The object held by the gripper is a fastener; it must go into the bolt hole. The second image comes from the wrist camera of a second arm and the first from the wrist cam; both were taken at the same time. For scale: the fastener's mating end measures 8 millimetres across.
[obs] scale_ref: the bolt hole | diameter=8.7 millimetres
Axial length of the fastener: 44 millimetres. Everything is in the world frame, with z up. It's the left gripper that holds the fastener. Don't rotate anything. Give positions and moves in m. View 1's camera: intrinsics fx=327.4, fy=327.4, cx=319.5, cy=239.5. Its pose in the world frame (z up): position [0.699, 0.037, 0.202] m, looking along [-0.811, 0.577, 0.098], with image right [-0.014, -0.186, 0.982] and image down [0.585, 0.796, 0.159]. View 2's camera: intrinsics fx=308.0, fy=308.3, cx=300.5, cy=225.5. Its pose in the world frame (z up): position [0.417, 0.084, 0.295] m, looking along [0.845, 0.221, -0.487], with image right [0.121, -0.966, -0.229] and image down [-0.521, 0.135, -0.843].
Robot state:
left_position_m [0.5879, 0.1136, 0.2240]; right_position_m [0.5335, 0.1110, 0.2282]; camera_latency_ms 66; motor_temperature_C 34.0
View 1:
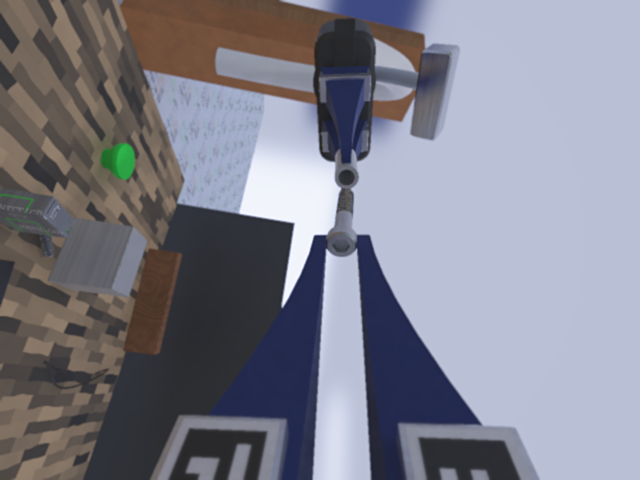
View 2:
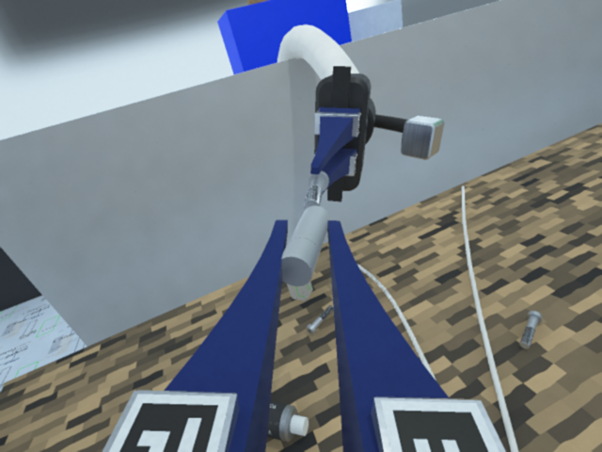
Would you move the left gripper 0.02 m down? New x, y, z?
[0.5879, 0.1136, 0.2040]
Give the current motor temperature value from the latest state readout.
34.0 C
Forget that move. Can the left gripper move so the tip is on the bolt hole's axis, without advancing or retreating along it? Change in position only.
[-0.0005, -0.0048, -0.0009]
